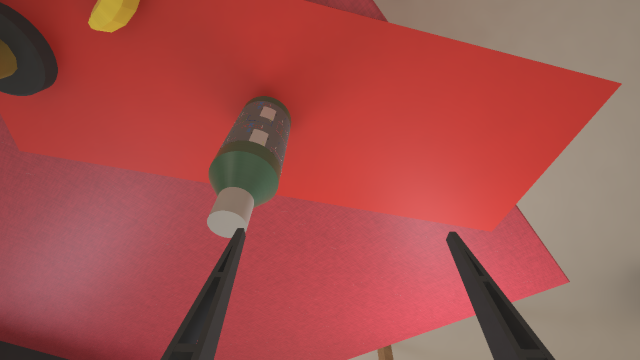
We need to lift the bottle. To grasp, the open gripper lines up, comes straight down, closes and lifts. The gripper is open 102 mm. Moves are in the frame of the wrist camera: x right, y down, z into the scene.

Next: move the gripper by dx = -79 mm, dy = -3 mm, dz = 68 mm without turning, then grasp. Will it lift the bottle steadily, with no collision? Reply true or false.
true
